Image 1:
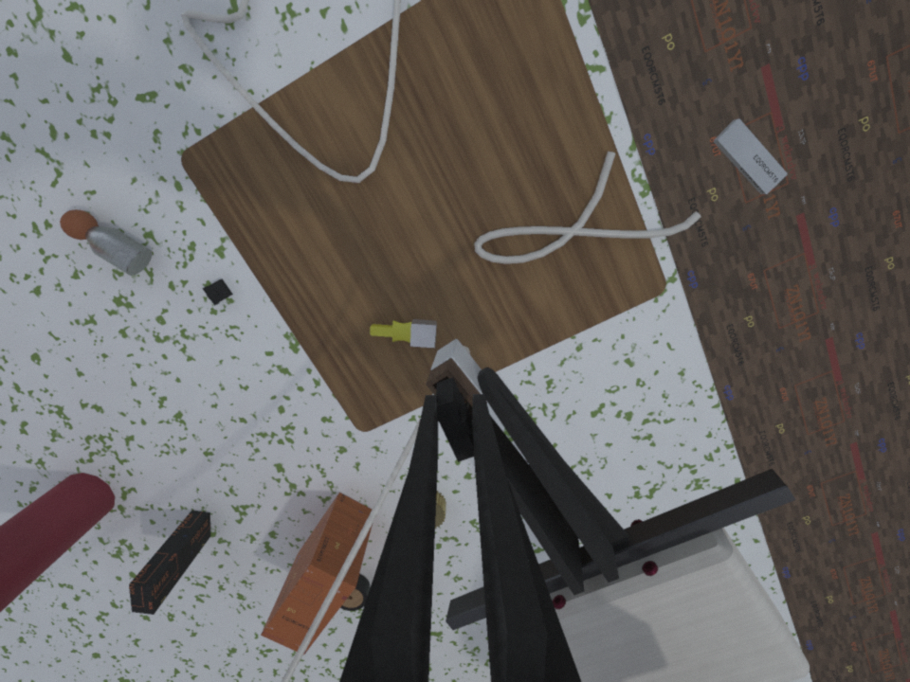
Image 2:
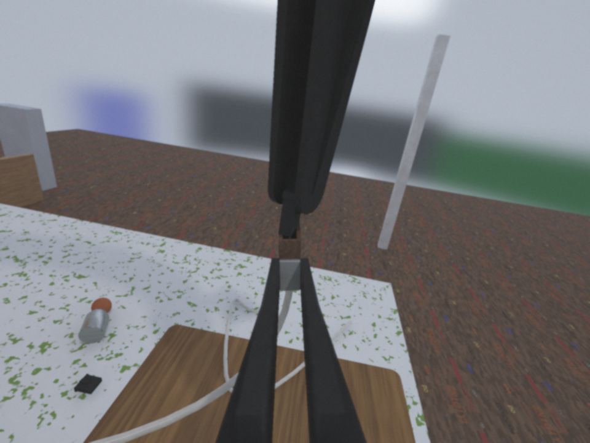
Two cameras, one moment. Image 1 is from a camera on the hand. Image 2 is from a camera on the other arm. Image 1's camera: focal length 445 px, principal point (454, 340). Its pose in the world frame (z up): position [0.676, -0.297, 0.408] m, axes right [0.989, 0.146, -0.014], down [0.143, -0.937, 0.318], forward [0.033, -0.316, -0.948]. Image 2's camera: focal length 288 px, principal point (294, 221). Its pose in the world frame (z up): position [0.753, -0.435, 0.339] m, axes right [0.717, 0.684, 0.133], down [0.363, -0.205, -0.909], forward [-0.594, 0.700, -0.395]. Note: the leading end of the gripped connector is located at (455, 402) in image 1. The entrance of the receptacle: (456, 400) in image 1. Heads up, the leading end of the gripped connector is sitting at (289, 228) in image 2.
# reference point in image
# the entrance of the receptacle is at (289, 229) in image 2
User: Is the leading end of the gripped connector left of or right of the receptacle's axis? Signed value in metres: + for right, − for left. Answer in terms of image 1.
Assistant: -0.0001
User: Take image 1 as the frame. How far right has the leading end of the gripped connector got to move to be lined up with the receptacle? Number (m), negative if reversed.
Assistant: 0.0001
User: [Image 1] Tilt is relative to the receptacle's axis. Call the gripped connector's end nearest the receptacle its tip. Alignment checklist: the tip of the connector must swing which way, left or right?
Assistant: right
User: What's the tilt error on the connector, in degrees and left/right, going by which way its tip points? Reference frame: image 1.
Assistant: 5° left
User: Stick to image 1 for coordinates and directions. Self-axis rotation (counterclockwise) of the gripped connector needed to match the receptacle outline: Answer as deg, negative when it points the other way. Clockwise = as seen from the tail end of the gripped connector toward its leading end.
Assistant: 14
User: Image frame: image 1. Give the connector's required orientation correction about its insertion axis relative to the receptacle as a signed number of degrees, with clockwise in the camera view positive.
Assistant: -14°
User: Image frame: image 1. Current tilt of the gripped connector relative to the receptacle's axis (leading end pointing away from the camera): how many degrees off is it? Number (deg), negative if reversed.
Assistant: 6
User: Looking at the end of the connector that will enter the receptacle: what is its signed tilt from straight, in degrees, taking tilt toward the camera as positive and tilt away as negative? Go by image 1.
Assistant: -6°
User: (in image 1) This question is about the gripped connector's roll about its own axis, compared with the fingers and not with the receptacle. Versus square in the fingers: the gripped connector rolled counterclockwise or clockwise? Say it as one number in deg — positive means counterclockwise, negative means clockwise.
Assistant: 21
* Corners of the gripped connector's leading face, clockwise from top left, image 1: (437, 382), (453, 376), (473, 420), (457, 426)
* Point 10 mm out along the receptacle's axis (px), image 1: (452, 419)
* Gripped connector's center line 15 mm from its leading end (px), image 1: (455, 427)
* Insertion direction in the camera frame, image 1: [0.11, -0.39, 0.91]
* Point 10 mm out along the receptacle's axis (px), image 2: (289, 206)
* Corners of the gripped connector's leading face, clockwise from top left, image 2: (288, 220), (299, 222), (290, 237), (278, 234)
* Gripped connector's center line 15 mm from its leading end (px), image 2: (294, 193)
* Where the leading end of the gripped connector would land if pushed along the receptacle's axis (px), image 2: (289, 229)
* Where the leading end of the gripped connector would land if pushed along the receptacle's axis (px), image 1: (455, 400)
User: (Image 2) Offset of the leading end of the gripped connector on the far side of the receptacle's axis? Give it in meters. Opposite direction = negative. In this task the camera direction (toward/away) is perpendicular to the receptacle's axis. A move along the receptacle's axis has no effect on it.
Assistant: 0.0000
